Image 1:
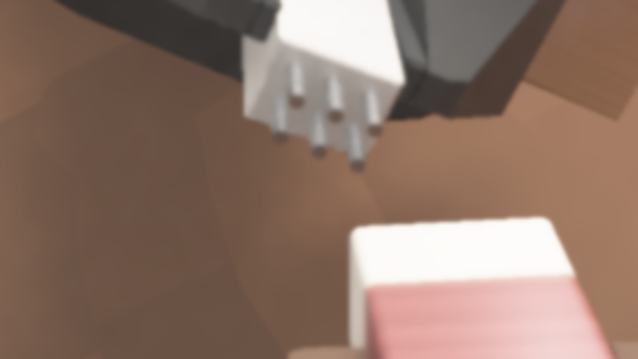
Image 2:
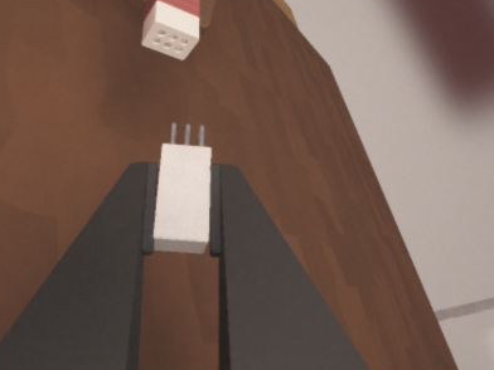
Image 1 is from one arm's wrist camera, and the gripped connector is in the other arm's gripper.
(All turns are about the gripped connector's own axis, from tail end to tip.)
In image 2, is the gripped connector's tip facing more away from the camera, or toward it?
away
